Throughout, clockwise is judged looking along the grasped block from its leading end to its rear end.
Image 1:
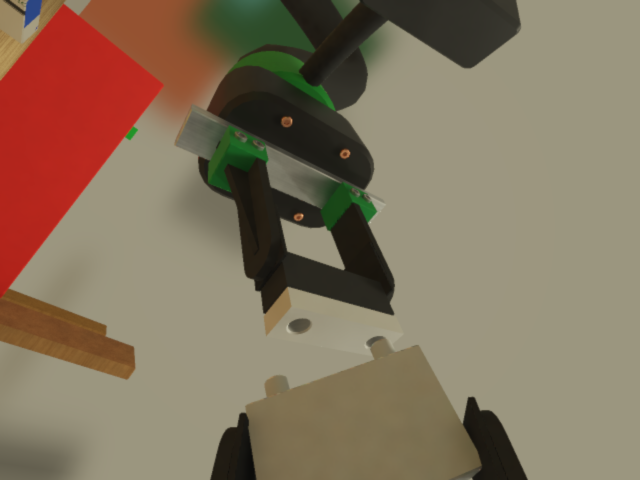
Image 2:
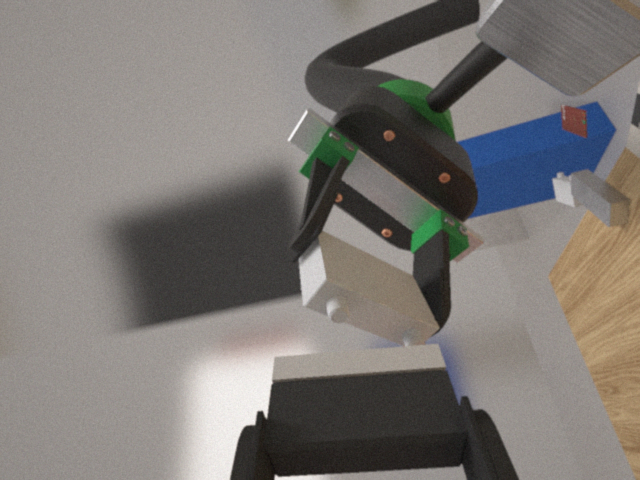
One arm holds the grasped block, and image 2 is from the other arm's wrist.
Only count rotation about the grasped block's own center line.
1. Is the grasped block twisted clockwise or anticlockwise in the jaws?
anticlockwise

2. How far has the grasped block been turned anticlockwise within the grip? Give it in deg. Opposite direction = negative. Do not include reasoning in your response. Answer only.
2
